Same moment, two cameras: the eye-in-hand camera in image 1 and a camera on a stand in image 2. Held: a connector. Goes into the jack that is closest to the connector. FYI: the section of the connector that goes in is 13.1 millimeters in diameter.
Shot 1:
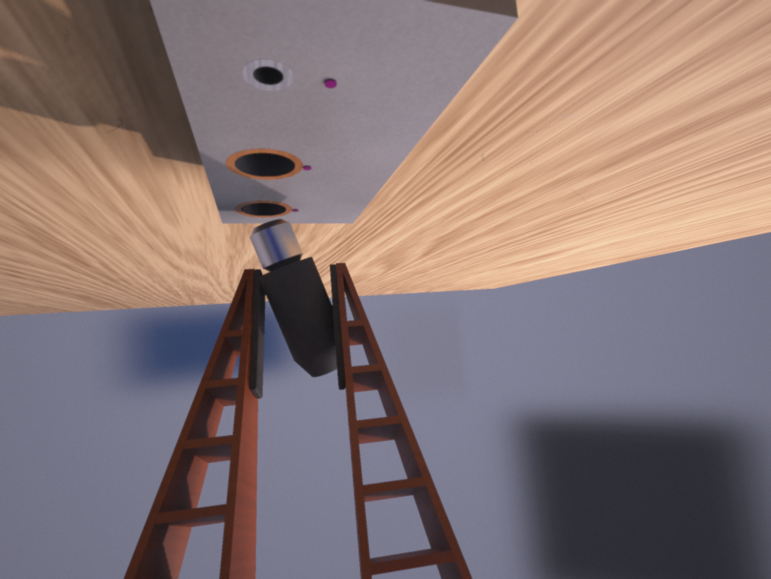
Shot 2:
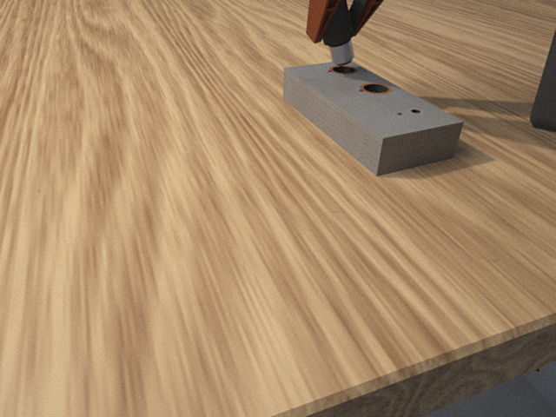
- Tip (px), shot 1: (267, 224)
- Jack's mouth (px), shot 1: (264, 209)
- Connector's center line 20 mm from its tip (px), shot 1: (293, 284)
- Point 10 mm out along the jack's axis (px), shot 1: (265, 241)
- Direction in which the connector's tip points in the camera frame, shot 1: [-0.37, -0.93, -0.10]
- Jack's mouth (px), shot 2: (343, 69)
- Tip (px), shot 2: (344, 61)
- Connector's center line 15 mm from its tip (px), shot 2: (338, 37)
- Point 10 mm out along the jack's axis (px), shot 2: (345, 52)
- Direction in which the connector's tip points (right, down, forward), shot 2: [0.32, 0.74, 0.59]
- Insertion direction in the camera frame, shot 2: [-0.02, 0.81, 0.58]
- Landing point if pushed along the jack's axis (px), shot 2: (343, 70)
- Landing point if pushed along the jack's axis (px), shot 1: (266, 208)
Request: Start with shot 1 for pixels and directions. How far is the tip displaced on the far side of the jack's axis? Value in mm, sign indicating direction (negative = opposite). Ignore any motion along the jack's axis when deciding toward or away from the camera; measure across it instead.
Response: -1.0
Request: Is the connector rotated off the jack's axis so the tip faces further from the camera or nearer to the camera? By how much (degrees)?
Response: 6.2° nearer
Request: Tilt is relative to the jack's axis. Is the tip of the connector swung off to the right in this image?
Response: No.
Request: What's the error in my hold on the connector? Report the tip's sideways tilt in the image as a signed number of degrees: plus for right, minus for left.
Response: -19.0°
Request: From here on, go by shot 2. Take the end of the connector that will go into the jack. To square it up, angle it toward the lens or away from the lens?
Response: Toward the lens
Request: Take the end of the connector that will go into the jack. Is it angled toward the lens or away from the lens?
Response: Away from the lens
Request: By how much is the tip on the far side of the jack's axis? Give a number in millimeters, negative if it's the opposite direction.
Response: -1.3
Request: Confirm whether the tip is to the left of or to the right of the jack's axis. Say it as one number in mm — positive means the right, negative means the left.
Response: -0.2
